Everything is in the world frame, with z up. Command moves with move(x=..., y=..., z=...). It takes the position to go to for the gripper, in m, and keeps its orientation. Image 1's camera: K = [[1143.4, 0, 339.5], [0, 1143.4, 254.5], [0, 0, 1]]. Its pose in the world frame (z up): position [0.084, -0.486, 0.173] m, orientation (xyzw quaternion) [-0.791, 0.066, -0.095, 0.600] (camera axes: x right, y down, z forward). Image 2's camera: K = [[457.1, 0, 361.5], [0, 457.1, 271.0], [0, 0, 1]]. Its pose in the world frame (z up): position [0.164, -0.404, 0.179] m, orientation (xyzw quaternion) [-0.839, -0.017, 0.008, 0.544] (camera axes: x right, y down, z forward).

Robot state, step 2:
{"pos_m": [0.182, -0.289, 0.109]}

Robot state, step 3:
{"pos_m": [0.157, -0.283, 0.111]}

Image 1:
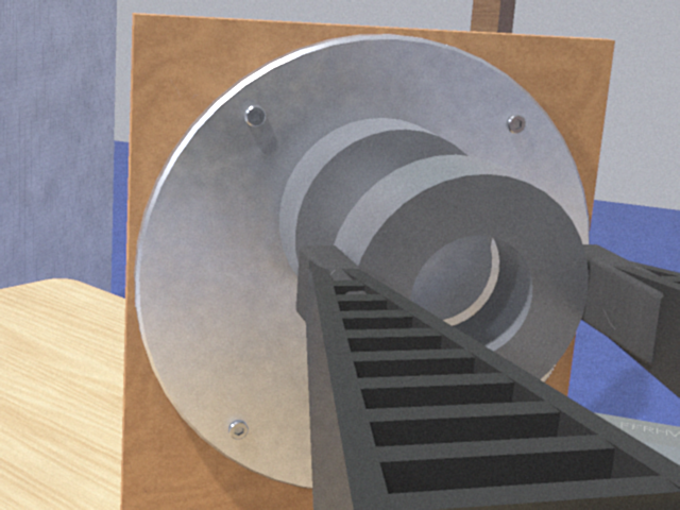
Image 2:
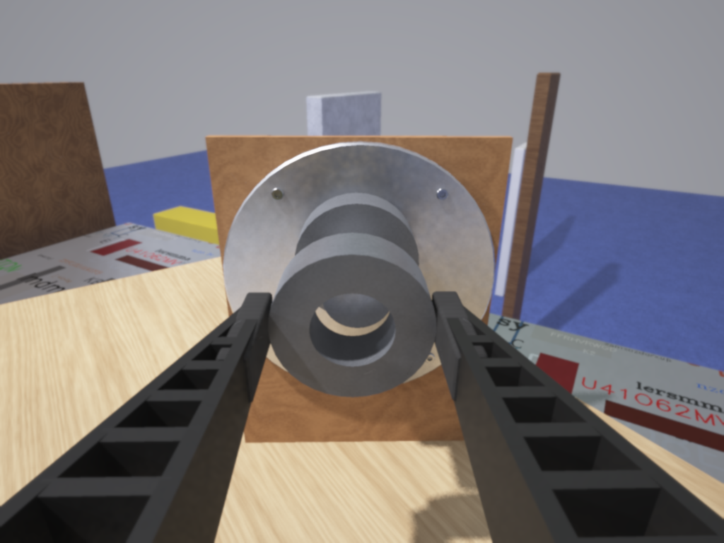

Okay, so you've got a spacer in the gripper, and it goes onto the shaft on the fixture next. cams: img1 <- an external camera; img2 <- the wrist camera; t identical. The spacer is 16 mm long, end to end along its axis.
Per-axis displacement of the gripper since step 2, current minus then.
[-0.025, 0.006, 0.002]
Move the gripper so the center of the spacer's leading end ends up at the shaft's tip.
move(x=0.158, y=-0.277, z=0.110)
